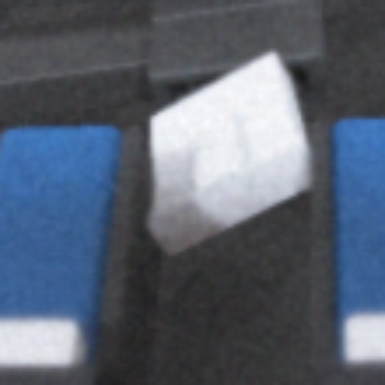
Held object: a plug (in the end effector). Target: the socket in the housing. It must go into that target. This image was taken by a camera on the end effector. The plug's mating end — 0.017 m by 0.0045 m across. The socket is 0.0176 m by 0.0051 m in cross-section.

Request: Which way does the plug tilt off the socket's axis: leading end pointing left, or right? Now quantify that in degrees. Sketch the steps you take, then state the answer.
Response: Leading end at [220, 99]
20 mm back along its center line: [232, 184]
If it were straight, that would be at [216, 229]
The difference has a component of 15.2 px right
At about 9.34 px/mm, that's 15.2 / 9.34 = 1.6 mm
Its tail end leans asin(1.6 / 20) = 5° that way, so its leading end points left
Final answer: Left, 5°

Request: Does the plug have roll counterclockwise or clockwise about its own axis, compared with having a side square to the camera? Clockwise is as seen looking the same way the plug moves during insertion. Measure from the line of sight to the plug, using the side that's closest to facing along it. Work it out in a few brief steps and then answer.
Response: Across its leading end, its midline runs from [160, 131] to [282, 66]
Square to the camera, that would run from [151, 109] to [290, 89]
So it's rolled about 22° counterclockwise
Final answer: Counterclockwise

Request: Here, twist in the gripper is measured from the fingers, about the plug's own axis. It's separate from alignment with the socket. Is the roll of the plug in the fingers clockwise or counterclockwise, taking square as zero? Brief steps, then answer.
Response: Across its leading end, its midline runs from [160, 131] to [282, 66]
Square in the fingers, that would run from [150, 105] to [290, 92]
So it's rolled about 25° counterclockwise
Final answer: Counterclockwise

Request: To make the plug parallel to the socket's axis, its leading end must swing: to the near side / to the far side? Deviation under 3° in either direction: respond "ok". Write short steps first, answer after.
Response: If it were straight, the plug would be seen about 45° from end-on
It's seen about 27° from end-on
Its tail end leans 45 - 27 = 18° to the near side, so its leading end points to the far side
Final answer: Near side

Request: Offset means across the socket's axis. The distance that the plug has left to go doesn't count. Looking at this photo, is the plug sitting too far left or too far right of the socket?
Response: It's sitting too far left.

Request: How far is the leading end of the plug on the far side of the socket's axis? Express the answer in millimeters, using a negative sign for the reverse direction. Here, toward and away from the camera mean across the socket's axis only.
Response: -1.2

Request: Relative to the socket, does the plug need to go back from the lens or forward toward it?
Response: Back from the lens, 1.2 mm.

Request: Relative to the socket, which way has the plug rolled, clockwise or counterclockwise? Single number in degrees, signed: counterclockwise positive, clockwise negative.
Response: 17

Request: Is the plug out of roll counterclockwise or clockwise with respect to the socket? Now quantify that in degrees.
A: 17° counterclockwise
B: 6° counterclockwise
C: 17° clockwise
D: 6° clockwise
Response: A

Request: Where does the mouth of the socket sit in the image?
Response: [238, 90]

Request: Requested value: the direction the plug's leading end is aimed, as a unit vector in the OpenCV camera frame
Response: [-0.09, -0.53, 0.84]

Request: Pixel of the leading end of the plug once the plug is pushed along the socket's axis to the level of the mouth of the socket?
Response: [221, 83]

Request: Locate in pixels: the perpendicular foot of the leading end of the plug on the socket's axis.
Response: [238, 106]
